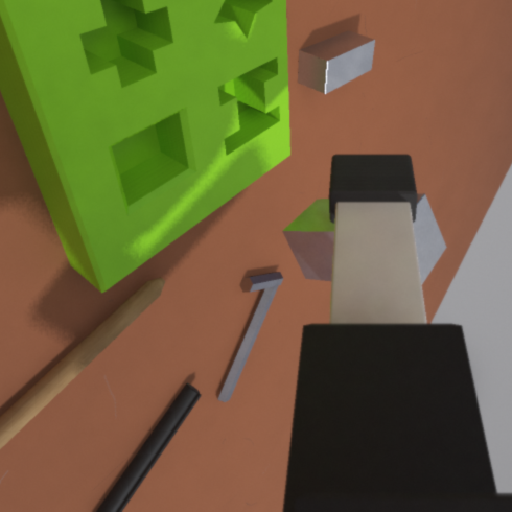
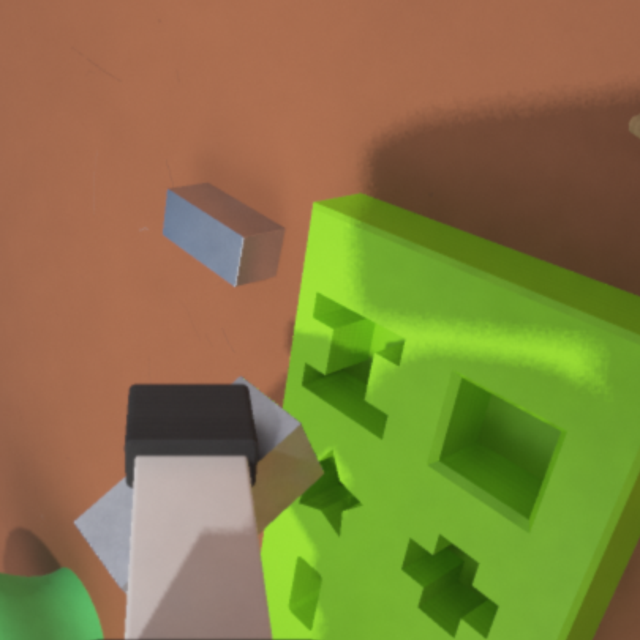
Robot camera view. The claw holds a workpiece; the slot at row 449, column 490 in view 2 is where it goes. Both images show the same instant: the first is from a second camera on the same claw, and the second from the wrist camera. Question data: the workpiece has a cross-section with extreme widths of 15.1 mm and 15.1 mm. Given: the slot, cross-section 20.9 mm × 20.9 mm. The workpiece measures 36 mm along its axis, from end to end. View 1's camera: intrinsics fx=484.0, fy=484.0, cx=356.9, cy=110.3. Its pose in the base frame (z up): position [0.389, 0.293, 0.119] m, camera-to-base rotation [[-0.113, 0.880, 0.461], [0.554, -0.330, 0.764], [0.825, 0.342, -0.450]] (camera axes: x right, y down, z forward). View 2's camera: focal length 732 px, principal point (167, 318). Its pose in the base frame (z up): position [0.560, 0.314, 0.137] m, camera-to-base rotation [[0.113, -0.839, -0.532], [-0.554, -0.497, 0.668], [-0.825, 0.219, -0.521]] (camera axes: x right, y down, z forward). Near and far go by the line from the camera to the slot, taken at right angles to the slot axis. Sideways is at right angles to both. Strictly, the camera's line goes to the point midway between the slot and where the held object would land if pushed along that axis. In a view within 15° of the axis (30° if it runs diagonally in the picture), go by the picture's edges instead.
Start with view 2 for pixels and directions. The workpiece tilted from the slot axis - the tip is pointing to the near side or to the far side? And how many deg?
26° to the near side
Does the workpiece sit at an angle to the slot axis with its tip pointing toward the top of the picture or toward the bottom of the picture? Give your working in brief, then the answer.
Tip at (282, 423)
30 mm back along its center line: (146, 547)
If it were straight, that would be at (130, 484)
The difference has a component of 60.3 px toward the bottom of the picture
At about 6.7 px/mm, that's 60.3 / 6.7 = 9.0 mm
Its tail end leans asin(9.0 / 30) = 17° that way, so its tip points toward the top of the picture
Answer: Up
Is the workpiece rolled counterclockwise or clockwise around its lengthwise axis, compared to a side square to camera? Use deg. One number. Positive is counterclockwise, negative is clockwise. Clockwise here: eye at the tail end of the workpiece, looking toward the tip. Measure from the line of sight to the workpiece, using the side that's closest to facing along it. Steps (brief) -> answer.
Across its tip, its midline runs from (254, 400) to (313, 448)
Square to the camera, that would run from (252, 390) to (314, 458)
So it's rolled about 35° counterclockwise
Answer: +35
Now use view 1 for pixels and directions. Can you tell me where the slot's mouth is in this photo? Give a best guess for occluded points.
(157, 160)
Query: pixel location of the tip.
(311, 237)
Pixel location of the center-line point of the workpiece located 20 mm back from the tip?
(367, 238)
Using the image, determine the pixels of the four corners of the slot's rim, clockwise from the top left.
(115, 148), (182, 113), (192, 170), (131, 208)
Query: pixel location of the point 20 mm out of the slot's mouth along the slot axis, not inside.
(206, 190)
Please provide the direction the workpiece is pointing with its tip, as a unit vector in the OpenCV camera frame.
[-0.75, 0.15, 0.64]
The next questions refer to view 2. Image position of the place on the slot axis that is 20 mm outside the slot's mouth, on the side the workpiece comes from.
(423, 484)
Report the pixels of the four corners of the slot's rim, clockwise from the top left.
(456, 379), (556, 433), (524, 522), (433, 463)
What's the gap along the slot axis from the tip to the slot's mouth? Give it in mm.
44.1 mm
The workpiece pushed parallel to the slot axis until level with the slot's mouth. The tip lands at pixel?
(447, 358)
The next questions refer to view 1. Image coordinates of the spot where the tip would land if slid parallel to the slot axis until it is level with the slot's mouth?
(201, 173)
